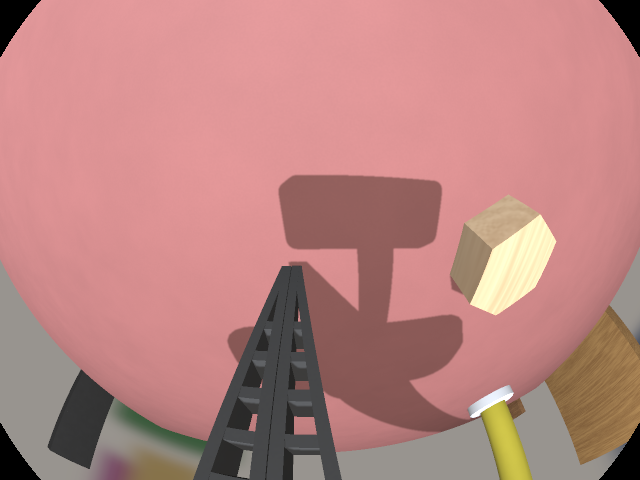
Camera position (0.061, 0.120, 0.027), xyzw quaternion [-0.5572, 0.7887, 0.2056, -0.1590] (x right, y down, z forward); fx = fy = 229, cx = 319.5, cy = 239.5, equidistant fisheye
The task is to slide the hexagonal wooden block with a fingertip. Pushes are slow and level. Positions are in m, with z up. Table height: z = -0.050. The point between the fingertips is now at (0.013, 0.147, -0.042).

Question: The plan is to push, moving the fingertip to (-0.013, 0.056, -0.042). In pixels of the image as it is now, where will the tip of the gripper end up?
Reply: (497, 255)

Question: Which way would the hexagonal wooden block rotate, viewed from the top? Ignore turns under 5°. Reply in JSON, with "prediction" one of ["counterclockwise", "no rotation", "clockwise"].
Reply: {"prediction": "no rotation"}

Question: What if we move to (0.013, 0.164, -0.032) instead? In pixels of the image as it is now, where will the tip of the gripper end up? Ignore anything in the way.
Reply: (249, 299)

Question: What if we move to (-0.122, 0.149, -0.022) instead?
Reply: (362, 416)

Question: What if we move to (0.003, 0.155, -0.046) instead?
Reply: (285, 287)
